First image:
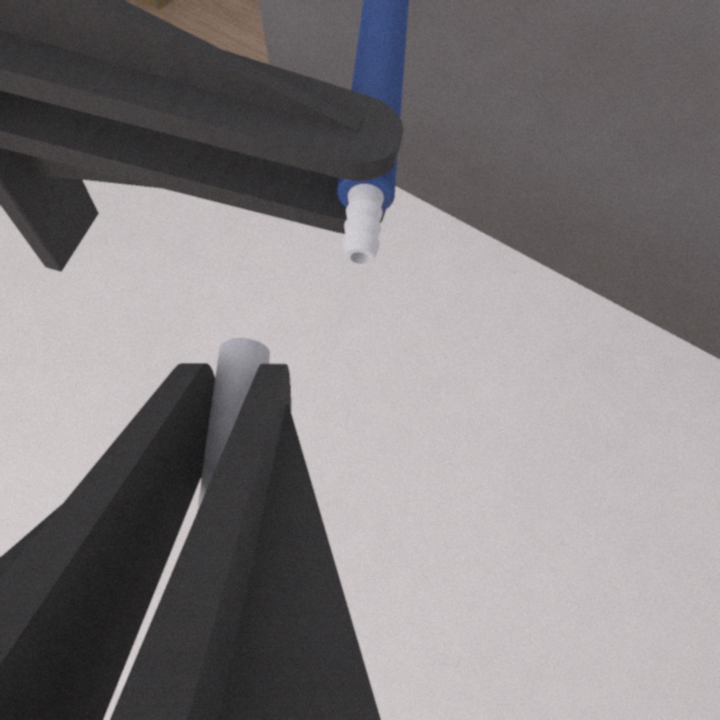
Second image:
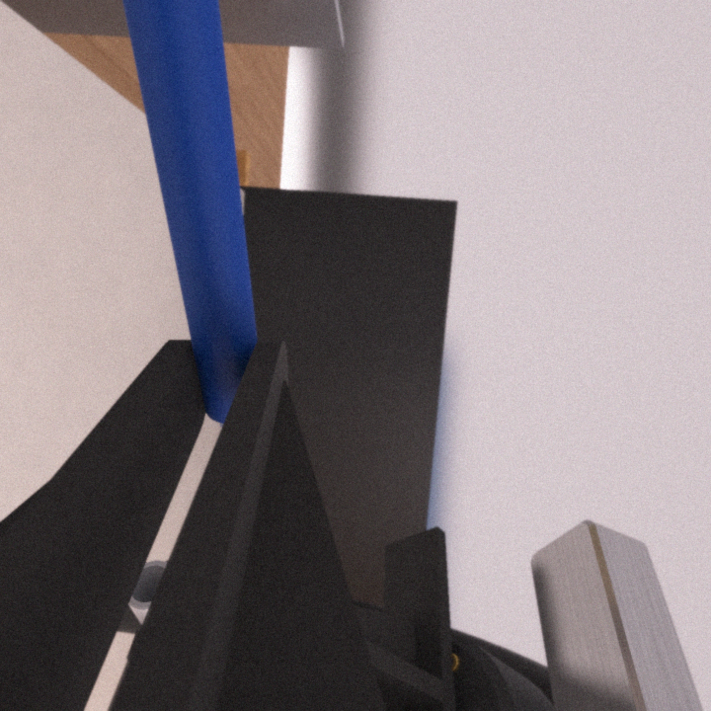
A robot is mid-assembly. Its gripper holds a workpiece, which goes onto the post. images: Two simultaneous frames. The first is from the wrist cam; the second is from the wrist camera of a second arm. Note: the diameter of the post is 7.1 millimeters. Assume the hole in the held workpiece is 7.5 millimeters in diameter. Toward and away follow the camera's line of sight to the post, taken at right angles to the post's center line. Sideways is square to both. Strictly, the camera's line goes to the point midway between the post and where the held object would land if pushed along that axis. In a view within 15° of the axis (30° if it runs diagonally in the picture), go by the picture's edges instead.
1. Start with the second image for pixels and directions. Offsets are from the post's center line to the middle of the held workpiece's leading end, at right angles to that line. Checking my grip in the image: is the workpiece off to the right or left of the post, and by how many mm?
Left, 23 mm
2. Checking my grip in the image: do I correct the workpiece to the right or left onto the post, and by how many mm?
Right, 23 mm
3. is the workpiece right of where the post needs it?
no
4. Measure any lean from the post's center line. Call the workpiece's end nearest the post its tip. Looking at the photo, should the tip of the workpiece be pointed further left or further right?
It should be pointed further right.
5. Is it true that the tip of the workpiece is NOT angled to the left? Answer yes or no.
no
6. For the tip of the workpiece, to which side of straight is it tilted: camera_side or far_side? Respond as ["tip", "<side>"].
["tip", "camera_side"]
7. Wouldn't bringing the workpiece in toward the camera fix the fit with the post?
No
